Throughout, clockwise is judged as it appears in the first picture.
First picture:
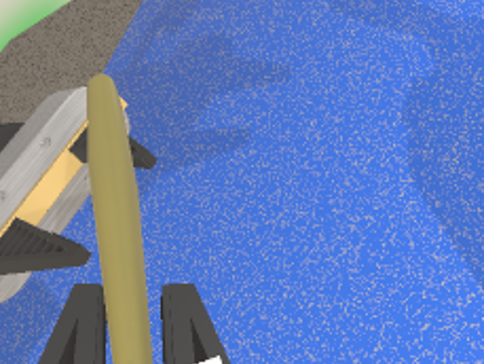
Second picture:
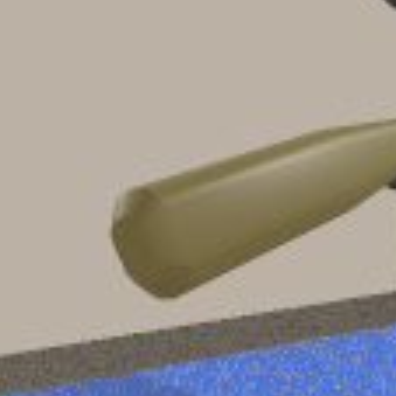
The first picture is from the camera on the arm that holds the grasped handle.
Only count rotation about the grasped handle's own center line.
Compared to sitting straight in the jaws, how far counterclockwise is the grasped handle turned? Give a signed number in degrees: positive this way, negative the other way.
19

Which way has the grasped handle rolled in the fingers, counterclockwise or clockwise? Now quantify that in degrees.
Counterclockwise, 19 degrees
